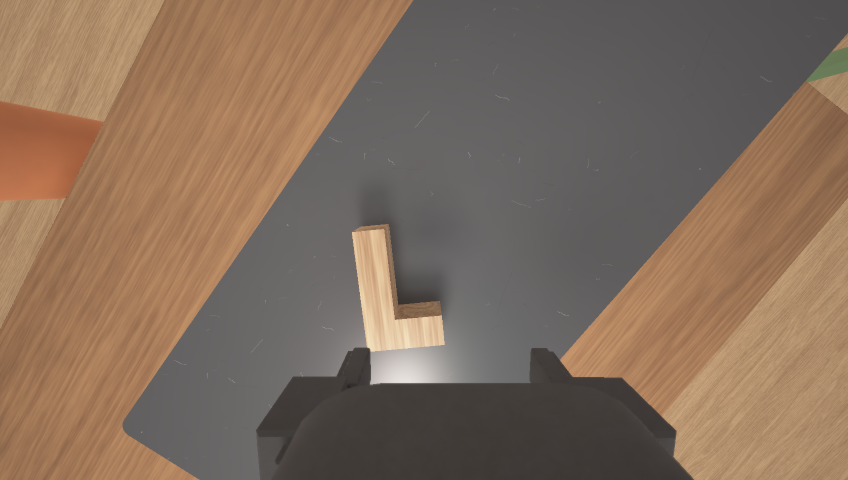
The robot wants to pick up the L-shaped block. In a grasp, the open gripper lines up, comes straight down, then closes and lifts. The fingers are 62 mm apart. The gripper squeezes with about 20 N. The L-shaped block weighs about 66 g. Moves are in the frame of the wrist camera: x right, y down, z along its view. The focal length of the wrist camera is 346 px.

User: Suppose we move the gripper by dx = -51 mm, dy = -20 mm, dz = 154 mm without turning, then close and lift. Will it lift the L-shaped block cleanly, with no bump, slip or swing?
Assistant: Yes

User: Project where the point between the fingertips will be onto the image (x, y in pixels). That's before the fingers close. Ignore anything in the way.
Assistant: (375, 273)

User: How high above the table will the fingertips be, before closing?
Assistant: 8 mm

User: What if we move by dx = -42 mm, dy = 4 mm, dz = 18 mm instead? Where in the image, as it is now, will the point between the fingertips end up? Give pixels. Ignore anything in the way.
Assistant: (353, 358)

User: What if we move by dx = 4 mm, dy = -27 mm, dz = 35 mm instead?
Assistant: (453, 283)

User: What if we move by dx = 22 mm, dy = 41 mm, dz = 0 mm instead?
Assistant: (507, 470)

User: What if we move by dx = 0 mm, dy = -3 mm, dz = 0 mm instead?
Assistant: (450, 355)
